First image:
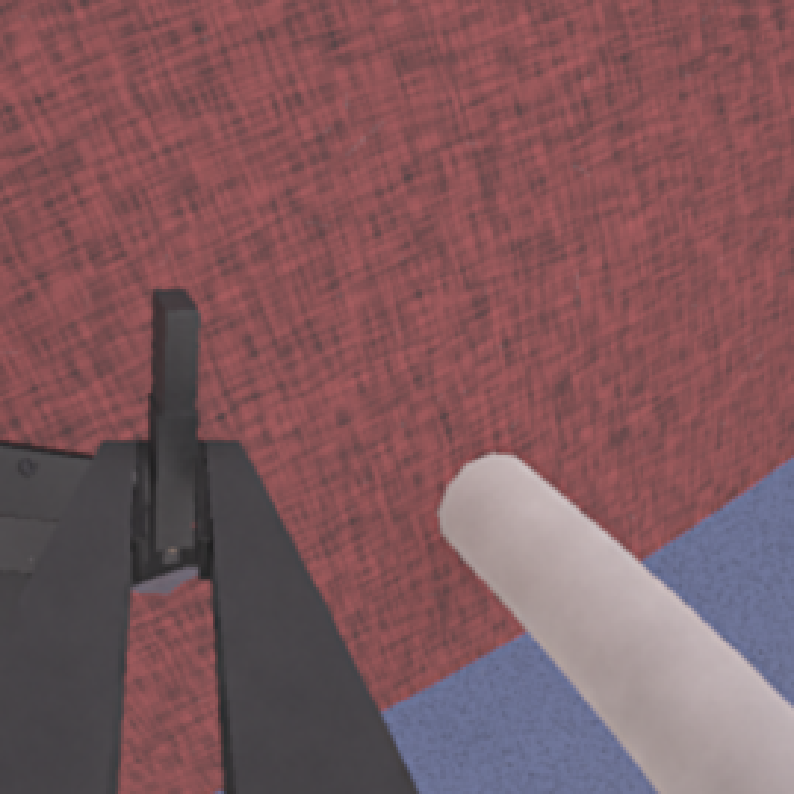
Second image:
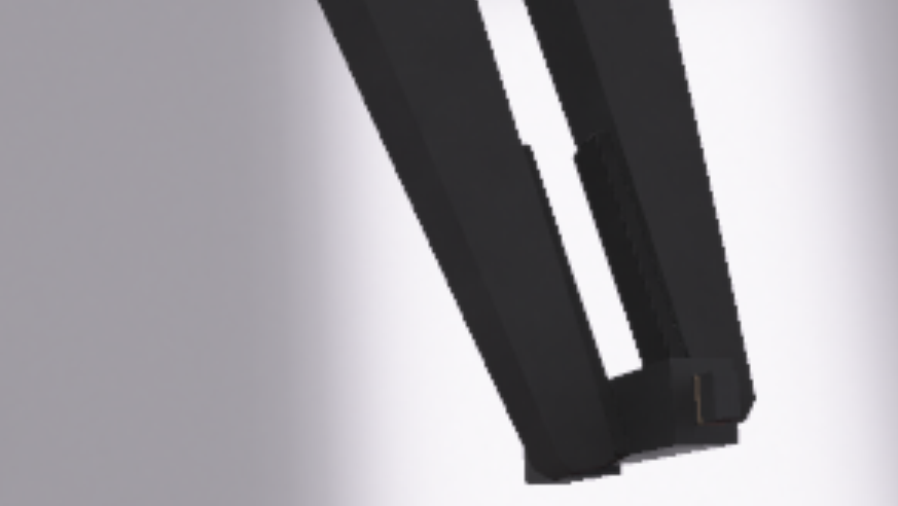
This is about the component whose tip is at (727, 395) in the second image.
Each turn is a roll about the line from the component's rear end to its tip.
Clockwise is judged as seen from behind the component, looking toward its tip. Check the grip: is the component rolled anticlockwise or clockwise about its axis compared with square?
Anticlockwise
